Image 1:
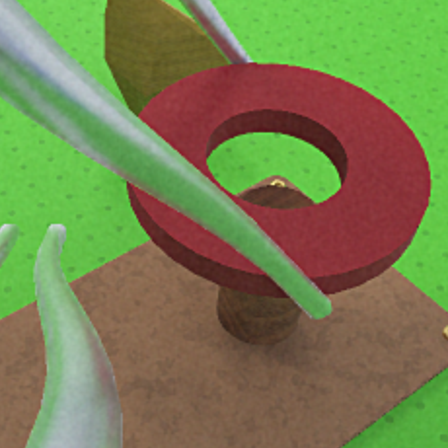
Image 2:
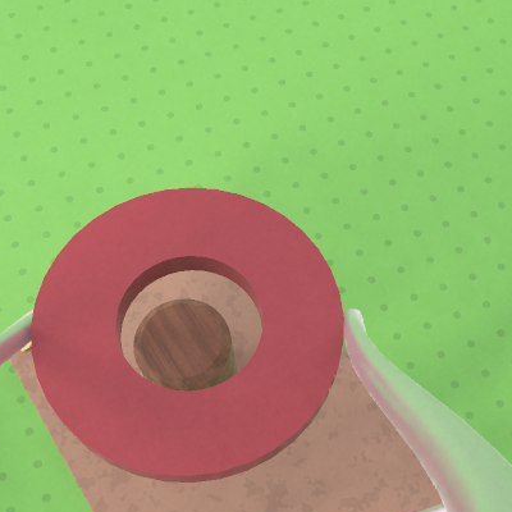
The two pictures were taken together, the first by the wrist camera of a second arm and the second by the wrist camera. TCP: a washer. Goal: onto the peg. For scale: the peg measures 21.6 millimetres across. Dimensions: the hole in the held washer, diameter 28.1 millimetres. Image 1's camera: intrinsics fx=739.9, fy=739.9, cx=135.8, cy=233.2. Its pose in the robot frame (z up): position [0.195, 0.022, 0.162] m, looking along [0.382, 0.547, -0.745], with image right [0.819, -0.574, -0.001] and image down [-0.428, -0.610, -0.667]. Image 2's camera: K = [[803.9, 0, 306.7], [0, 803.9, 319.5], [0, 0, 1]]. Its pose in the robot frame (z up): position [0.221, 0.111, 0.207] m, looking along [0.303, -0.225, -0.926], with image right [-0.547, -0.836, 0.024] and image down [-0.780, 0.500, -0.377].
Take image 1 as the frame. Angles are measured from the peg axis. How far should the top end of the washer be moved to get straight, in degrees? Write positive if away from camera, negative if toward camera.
+2.0°
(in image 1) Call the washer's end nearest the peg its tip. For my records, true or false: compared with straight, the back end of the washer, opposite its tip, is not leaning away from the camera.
True
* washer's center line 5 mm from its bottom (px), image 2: (190, 324)
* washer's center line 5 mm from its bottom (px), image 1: (275, 161)
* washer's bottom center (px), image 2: (192, 333)
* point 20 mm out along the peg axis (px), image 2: (169, 304)
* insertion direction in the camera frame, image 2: [-0.02, 0.38, 0.93]
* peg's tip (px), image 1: (277, 212)
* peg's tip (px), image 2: (181, 340)
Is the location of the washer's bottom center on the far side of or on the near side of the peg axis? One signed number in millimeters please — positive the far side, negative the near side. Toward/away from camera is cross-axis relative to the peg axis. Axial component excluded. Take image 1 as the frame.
-5.1
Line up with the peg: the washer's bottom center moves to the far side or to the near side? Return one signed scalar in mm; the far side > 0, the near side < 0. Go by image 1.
5.1
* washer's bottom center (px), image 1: (271, 178)
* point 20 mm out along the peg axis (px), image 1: (291, 145)
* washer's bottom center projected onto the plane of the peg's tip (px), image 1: (262, 226)
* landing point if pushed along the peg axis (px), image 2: (199, 357)
